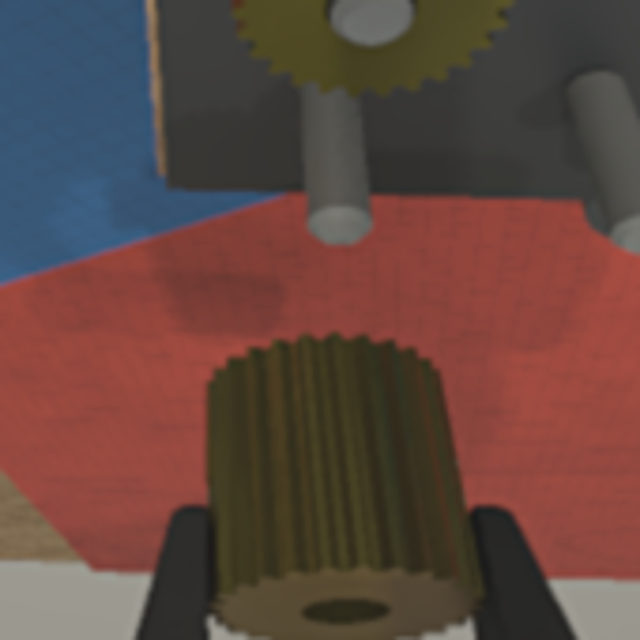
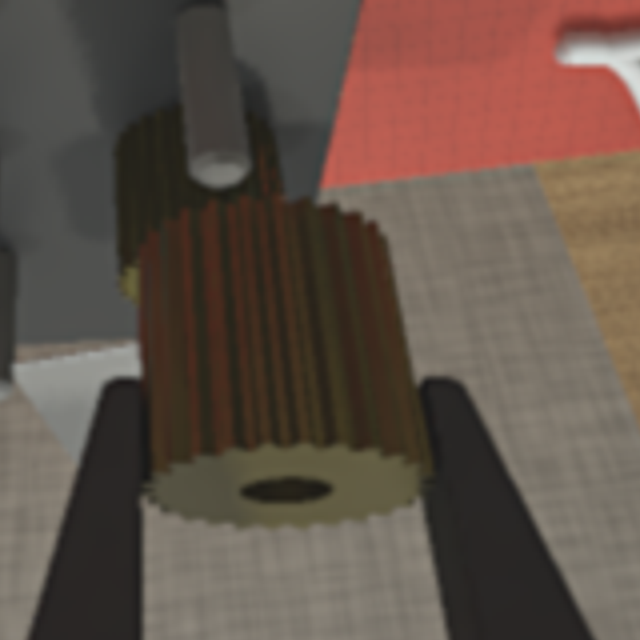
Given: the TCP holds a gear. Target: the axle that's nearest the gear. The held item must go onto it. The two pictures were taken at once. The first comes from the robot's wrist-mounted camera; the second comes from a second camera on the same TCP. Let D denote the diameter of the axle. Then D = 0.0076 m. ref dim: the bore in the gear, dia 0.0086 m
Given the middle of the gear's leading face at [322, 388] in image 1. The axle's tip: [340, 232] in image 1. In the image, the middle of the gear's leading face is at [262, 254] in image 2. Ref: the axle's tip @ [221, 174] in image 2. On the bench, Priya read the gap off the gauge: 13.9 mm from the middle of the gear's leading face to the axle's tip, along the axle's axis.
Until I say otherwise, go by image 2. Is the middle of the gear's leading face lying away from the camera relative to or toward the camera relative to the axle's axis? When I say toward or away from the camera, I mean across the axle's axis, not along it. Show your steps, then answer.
Image 2: leading end at [262, 254], axle at [221, 174]
Image 1: leading end at [322, 388], axle at [340, 232]
Let g be the gap along the axis, d the offset away from image 2's camera, and s the offset to the right in image 2
s ≈ 3.4 mm
In image 2 it looks 8.2 mm out along the axis: 0.89 g + 0.46 d - 0.01 s = 8.2
In image 1 it looks 16.6 mm out along the axis: 0.85 g - 0.52 d - 0.01 s = 16.6
Solving: g = 14.0 mm, d = -9.1 mm
So: toward
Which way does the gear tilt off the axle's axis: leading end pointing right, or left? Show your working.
Leading end at [262, 254]
20 mm back along its center line: [285, 477]
If it were straight, that would be at [294, 477]
The difference has a component of 9.4 px left
At about 11.0 px/mm, that's 9.4 / 11.0 = 0.9 mm
Its back end leans asin(0.9 / 20) = 3° that way, so its leading end points right
So: right
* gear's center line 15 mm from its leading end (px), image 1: [338, 540]
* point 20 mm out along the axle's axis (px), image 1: [355, 409]
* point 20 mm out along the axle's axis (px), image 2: [243, 352]
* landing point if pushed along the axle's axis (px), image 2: [244, 133]
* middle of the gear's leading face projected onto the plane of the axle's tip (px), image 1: [315, 274]
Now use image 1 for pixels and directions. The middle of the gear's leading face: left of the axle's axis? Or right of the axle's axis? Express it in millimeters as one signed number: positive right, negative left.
-3.4
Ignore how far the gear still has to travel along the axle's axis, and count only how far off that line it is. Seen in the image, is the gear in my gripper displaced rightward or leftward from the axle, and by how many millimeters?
Leftward, 3.4 mm
